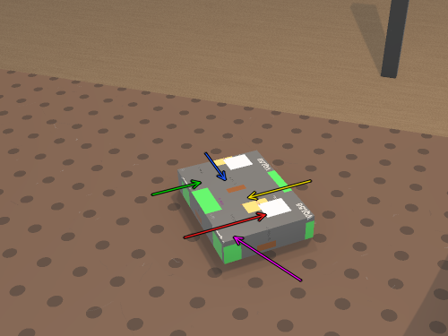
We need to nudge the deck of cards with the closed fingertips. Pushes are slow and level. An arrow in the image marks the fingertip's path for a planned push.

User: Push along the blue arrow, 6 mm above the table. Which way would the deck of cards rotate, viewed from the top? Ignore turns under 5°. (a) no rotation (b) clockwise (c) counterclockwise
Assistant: a

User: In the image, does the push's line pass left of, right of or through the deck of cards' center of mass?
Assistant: Through it

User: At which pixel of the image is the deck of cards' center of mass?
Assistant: [242, 201]

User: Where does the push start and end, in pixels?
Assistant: From [205, 153] to [224, 179]
